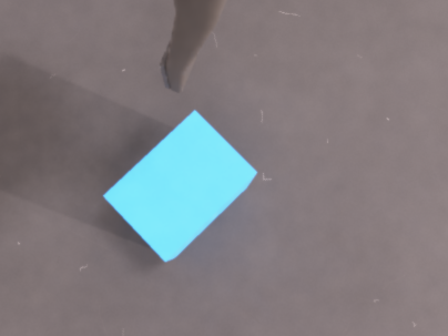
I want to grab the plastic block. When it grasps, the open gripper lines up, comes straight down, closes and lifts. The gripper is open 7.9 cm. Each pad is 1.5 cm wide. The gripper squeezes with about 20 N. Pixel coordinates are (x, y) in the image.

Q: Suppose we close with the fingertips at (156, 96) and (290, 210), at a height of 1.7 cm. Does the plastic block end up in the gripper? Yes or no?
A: Yes
